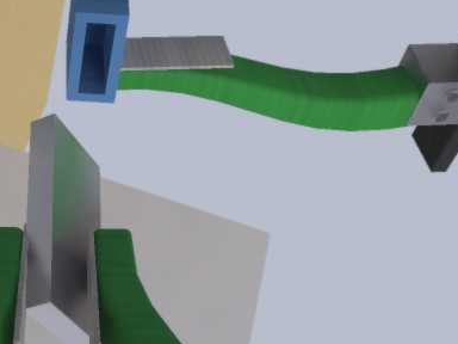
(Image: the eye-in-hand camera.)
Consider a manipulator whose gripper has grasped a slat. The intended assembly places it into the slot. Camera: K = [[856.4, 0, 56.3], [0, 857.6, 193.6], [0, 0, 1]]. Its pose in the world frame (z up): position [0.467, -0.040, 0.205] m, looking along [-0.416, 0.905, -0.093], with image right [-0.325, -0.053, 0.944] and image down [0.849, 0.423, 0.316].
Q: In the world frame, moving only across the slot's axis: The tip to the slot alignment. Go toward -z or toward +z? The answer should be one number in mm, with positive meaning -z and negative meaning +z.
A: -6
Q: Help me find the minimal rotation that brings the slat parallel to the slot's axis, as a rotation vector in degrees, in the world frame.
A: [1, 0, -3]
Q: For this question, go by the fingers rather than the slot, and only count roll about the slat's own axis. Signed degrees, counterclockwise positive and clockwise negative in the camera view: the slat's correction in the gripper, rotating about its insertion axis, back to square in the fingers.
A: -30.1°
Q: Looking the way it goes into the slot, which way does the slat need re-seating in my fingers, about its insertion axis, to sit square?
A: Clockwise
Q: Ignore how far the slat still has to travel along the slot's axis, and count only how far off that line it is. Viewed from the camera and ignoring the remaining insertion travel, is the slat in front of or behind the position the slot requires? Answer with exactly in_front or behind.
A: behind
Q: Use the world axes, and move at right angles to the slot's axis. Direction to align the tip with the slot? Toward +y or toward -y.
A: -y
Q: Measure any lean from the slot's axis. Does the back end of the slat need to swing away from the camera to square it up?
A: No
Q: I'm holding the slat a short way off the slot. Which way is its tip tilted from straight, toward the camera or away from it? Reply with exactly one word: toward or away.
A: toward
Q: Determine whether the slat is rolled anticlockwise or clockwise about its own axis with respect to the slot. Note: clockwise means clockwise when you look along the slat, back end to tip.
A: anticlockwise
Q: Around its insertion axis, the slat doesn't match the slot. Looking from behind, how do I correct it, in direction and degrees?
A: Clockwise by 34.0°
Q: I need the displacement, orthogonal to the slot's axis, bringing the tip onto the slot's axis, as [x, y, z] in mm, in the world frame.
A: [-3.6, -6.1, 5.9]
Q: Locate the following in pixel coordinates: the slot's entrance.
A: (96, 60)
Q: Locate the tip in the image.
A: (66, 144)
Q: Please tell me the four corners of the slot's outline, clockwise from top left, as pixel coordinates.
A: (86, 22), (116, 24), (104, 94), (77, 93)
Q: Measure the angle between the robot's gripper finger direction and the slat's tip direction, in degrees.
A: 27.7
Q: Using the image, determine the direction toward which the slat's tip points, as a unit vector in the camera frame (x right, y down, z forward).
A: [0.01, -0.80, 0.60]
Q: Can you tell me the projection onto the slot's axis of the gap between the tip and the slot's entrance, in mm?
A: 22
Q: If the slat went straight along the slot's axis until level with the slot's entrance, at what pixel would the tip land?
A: (66, 78)
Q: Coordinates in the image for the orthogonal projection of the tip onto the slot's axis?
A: (98, 126)
